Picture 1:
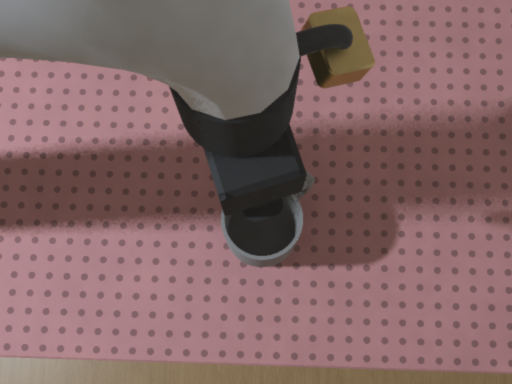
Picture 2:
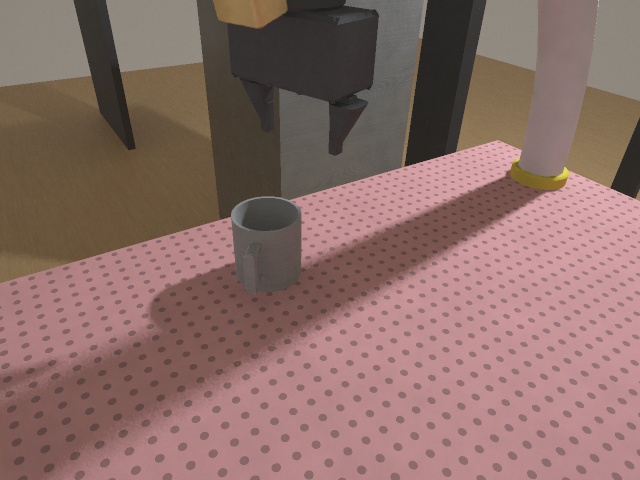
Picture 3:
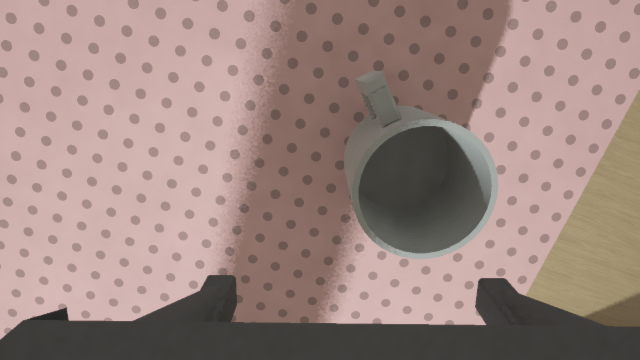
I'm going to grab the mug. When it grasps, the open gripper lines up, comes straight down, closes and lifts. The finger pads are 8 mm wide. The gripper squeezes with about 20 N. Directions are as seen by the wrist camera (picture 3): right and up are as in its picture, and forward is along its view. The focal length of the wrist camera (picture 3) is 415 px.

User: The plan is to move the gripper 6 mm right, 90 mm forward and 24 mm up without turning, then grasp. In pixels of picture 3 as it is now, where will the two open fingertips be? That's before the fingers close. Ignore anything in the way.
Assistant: (281, 199) and (422, 201)

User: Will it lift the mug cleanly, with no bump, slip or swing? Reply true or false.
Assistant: false

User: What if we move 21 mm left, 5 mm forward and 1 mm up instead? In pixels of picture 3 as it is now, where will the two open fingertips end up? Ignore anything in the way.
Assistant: (174, 283) and (405, 286)

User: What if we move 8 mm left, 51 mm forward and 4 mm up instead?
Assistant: (240, 250) and (413, 252)

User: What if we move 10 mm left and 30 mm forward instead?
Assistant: (226, 270) and (421, 272)

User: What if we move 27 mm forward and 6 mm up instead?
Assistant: (251, 257) and (449, 259)

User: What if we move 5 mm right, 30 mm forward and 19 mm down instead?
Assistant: (264, 318) and (458, 320)

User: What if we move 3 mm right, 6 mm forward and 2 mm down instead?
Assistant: (250, 291) and (478, 294)

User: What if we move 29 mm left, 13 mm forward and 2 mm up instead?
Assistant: (159, 273) and (376, 275)
